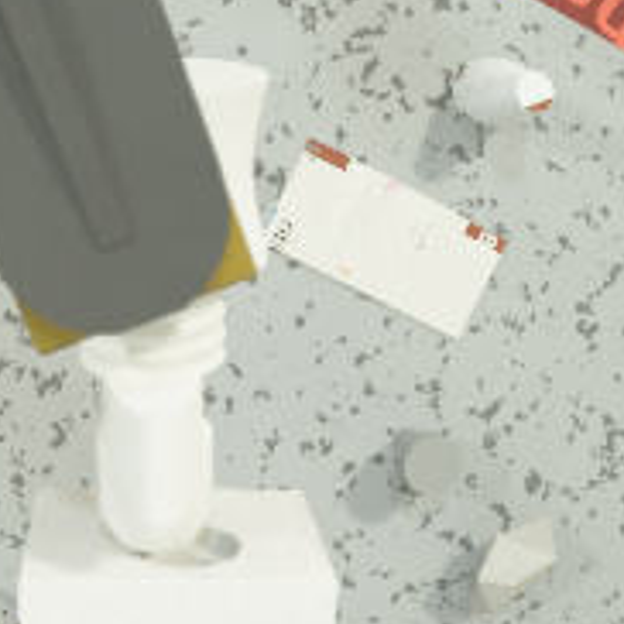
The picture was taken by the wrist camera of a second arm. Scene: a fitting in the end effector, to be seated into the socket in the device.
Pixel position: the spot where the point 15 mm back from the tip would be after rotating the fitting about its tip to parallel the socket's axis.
(157, 408)
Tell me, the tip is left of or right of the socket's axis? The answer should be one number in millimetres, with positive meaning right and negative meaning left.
-3.6
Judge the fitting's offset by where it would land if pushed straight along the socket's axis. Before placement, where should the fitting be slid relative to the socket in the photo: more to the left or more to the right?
It should be slid more to the right.
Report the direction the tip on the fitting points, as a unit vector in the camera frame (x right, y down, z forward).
[0.03, 0.86, 0.51]
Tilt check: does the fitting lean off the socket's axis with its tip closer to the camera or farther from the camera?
Farther
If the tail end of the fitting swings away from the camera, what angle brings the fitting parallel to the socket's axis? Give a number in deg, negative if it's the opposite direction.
10
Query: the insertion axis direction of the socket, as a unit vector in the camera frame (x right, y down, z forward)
[0.00, 0.93, 0.36]
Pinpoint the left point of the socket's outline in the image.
(130, 544)
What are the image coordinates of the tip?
(156, 529)
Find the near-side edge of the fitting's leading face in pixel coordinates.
(155, 552)
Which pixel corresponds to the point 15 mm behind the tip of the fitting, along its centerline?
(153, 416)
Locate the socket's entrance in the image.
(186, 545)
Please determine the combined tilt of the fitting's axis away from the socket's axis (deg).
10
